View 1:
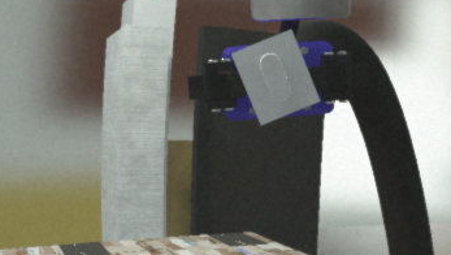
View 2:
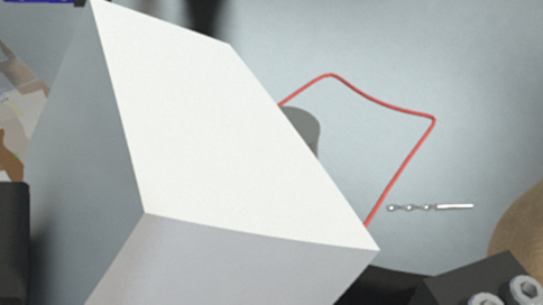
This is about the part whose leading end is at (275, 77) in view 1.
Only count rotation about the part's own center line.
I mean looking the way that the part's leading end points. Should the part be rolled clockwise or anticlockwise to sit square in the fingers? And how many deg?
Anticlockwise, 19°
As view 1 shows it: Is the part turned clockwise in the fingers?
No
